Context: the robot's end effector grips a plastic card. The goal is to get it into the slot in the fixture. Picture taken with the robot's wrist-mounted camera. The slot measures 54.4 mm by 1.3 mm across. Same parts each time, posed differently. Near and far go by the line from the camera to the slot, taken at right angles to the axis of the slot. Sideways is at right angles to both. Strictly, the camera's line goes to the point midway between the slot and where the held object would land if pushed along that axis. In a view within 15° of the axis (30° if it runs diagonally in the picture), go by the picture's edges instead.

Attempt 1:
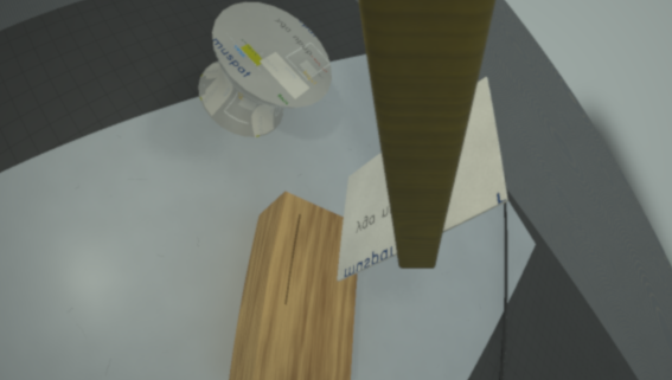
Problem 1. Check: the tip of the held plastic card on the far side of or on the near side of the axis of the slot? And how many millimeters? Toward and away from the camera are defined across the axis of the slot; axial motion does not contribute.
0.0 mm
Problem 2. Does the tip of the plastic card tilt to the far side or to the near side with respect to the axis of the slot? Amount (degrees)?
0°
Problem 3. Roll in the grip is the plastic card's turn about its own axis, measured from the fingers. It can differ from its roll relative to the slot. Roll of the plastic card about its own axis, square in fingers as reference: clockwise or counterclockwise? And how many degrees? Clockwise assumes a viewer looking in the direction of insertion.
0°
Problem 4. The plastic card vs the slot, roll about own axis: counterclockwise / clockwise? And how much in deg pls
0°
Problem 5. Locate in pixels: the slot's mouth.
[292, 257]
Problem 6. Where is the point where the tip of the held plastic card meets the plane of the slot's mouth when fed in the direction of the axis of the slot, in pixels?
[292, 257]
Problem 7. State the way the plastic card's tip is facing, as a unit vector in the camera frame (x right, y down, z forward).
[-0.68, 0.42, 0.60]

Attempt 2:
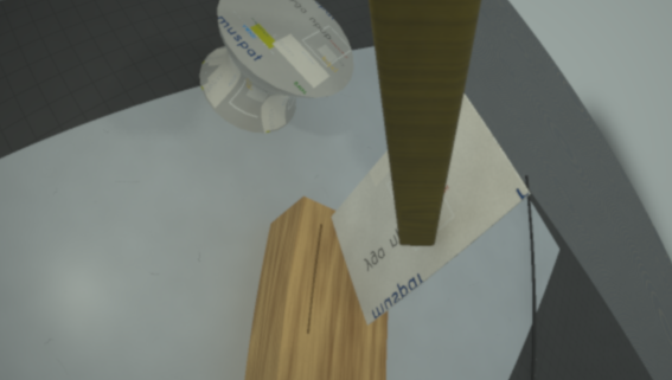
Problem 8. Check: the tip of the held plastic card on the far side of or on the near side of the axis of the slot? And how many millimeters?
6.0 mm to the far side
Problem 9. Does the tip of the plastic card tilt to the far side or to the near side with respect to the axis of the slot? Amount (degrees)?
5° to the near side
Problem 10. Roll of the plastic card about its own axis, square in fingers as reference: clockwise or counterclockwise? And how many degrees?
17° counterclockwise
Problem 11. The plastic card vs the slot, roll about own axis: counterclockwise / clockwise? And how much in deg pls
16° counterclockwise
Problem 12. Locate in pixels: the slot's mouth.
[314, 275]
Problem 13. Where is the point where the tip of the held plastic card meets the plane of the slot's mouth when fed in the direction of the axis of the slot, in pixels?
[327, 277]
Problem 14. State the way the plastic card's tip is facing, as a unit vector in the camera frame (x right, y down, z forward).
[-0.61, 0.62, 0.49]

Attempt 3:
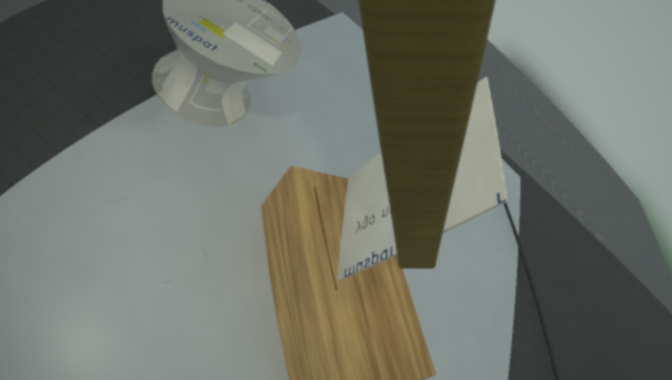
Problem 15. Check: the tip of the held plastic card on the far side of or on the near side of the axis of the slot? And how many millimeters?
3.3 mm to the far side
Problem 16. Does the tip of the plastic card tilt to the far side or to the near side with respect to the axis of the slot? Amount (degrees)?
6° to the far side
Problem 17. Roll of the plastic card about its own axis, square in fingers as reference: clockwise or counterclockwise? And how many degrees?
0°
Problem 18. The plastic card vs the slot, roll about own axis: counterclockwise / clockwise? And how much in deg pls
15° clockwise
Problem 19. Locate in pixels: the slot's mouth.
[324, 235]
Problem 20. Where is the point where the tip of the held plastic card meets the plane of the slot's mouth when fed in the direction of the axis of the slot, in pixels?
[332, 236]
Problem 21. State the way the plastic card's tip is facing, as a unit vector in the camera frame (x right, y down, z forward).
[-0.68, 0.42, 0.60]

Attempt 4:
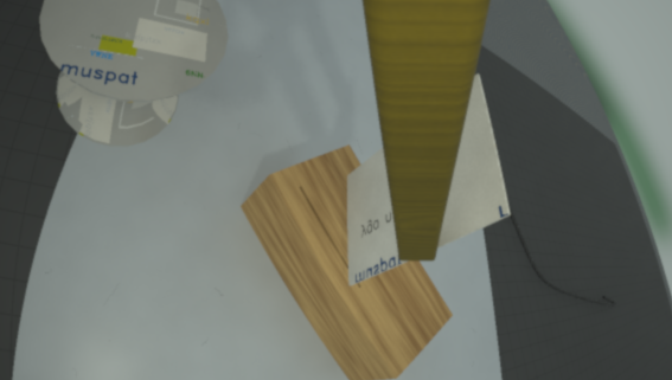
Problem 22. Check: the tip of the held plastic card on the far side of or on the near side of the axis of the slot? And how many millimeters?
5.2 mm to the far side
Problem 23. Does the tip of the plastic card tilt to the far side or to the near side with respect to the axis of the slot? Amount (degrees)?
3° to the far side
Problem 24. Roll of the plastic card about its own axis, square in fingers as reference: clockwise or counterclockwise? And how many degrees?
8° counterclockwise
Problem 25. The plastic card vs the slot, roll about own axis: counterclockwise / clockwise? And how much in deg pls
37° clockwise
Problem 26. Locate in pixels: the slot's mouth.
[329, 237]
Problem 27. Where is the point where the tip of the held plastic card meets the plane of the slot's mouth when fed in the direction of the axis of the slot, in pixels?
[338, 234]
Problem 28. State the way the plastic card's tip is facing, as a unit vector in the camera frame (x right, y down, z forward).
[-0.64, 0.40, 0.65]

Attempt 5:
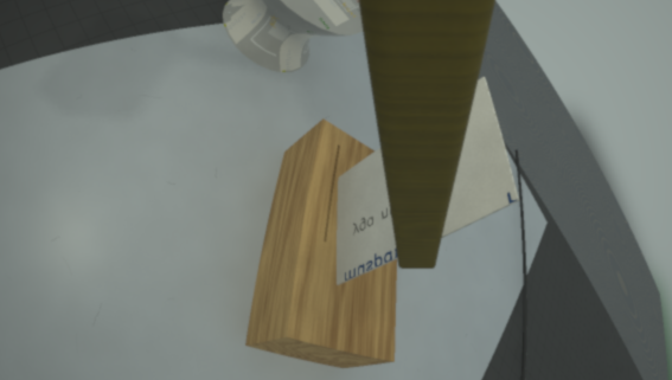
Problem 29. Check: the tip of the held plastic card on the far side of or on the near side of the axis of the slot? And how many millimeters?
10.8 mm to the near side
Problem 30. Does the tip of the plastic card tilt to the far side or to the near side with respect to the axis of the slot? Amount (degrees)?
2° to the near side
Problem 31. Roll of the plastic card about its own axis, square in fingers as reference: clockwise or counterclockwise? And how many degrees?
4° counterclockwise
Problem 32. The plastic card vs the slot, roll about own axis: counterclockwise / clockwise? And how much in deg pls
4° counterclockwise
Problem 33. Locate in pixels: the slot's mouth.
[332, 189]
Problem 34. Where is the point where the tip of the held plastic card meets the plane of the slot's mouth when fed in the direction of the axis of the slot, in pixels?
[335, 228]
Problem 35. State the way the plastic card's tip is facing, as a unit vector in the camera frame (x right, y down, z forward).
[-0.73, 0.43, 0.53]

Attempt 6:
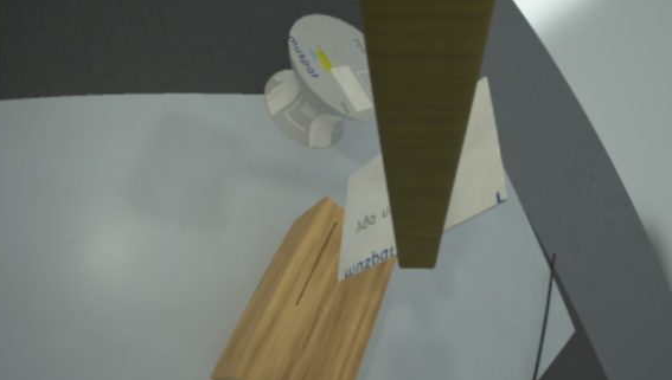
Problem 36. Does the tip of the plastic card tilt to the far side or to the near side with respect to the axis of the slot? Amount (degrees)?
0°
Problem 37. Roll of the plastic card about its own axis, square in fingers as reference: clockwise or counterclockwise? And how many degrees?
0°
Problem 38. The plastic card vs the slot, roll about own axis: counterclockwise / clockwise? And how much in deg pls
18° counterclockwise
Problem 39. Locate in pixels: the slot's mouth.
[317, 261]
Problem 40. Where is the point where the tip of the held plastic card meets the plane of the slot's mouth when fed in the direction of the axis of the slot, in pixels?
[311, 246]
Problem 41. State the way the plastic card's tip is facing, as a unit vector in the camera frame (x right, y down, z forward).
[-0.68, 0.42, 0.60]
